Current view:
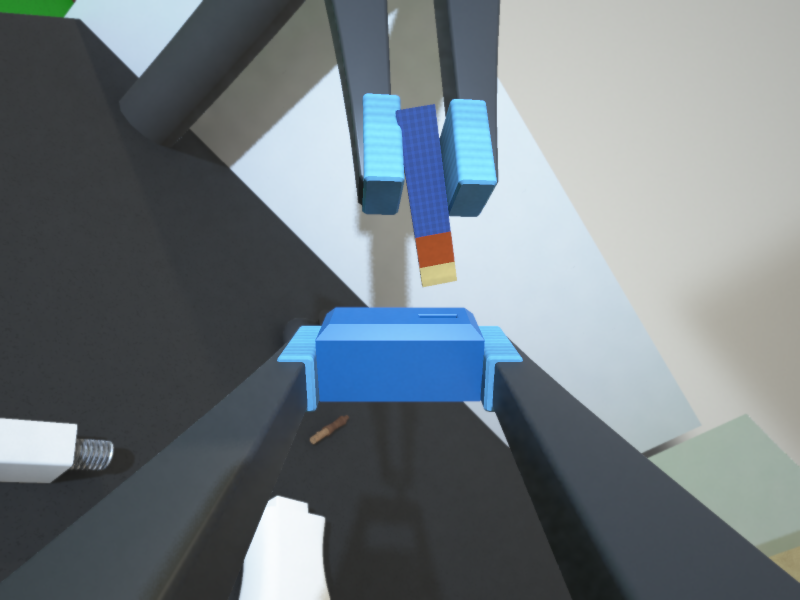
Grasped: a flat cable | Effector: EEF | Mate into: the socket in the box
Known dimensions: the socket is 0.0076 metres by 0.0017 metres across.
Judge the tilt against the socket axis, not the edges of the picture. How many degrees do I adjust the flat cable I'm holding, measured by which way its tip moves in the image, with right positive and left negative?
-9°
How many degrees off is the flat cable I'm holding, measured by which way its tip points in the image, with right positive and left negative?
9°
